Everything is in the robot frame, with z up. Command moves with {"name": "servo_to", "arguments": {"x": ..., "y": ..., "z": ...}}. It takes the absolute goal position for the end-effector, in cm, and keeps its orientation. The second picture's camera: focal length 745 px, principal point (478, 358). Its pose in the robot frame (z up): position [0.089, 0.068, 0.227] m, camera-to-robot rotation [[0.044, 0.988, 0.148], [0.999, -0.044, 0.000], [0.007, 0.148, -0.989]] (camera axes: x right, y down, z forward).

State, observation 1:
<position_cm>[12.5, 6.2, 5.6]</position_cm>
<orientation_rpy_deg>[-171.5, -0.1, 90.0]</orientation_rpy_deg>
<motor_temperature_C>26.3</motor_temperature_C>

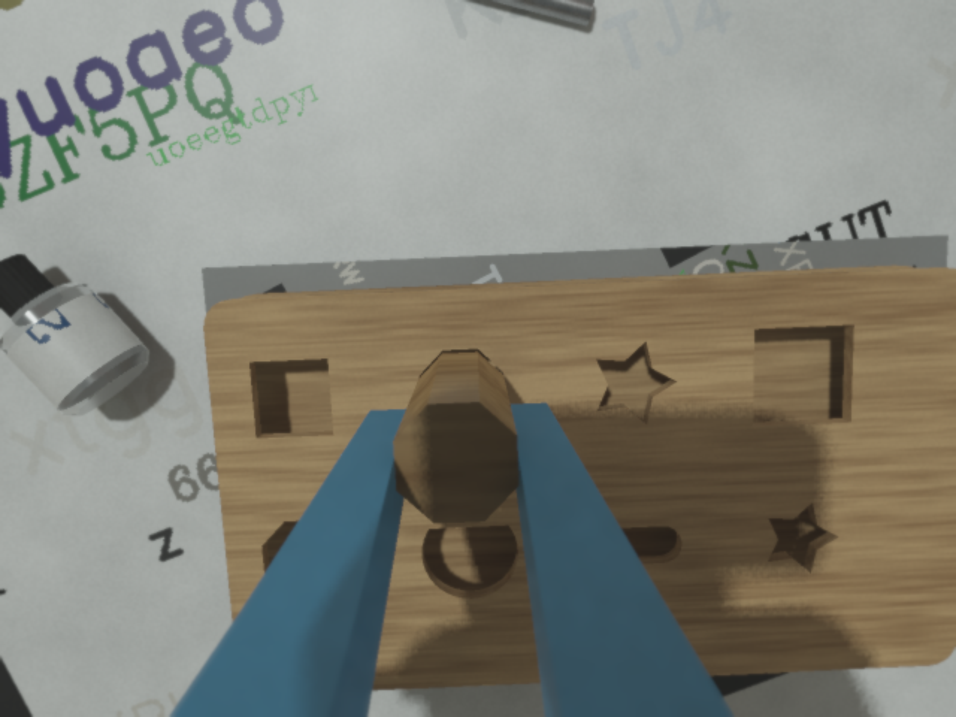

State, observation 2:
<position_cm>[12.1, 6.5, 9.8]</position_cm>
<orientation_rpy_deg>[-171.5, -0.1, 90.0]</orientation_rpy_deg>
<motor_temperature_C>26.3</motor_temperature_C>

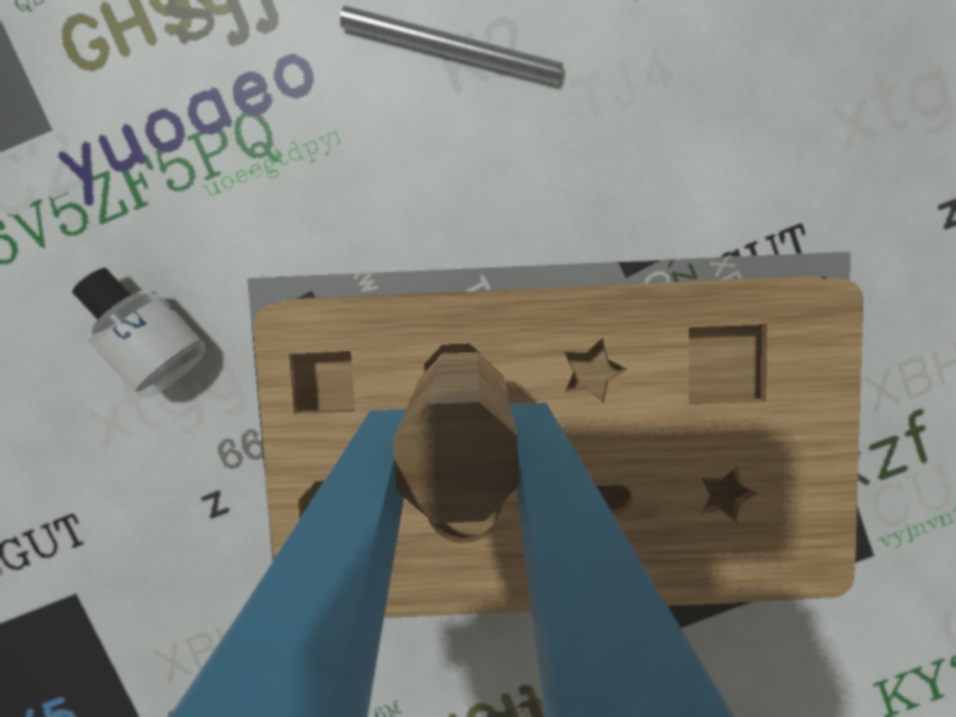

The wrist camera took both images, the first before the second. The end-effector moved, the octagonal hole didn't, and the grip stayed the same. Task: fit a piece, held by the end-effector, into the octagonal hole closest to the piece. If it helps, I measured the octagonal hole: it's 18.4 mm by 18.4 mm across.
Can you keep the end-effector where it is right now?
{"name": "servo_to", "arguments": {"x": 12.1, "y": 6.5, "z": 9.8}}
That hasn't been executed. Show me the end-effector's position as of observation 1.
[12.5, 6.2, 5.6]
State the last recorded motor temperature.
26.3 C
